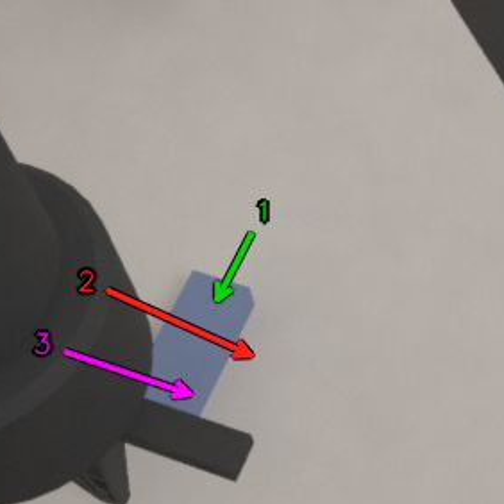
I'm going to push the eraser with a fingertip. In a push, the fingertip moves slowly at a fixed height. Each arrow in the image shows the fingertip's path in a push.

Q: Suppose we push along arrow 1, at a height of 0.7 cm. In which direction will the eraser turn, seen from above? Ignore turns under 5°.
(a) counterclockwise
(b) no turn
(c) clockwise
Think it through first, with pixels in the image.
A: The push goes from (251, 234) to (217, 299).
In the image, it goes mostly down.
The center of mass is at (190, 352).
The push's line passes through the center of mass.
Pushing down, through the center of mass, slides it with almost no turn.
Answer: b
